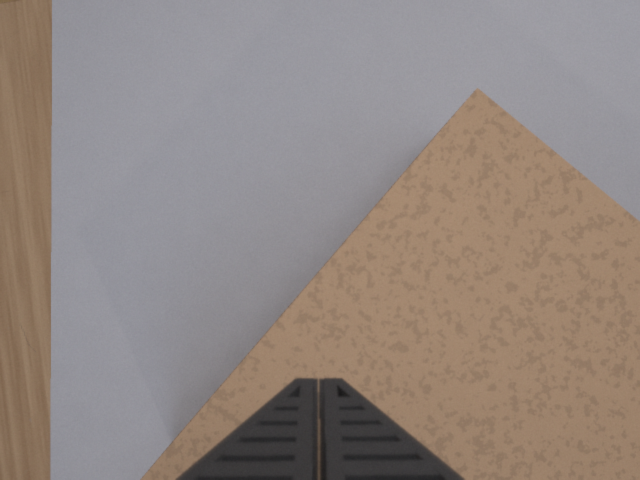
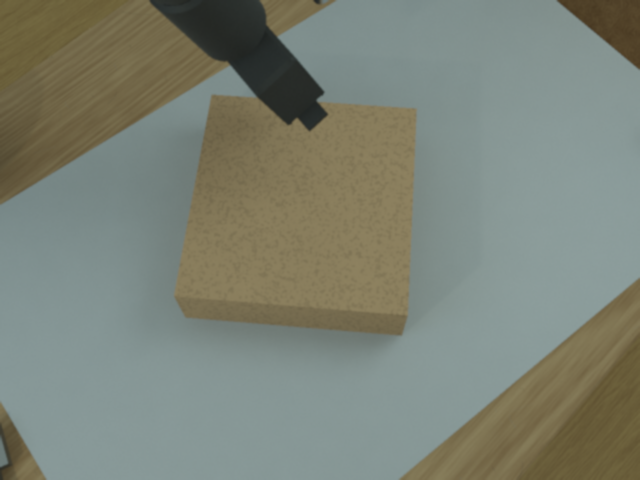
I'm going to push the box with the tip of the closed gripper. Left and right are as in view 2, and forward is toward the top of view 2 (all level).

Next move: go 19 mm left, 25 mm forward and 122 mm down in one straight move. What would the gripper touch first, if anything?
The box
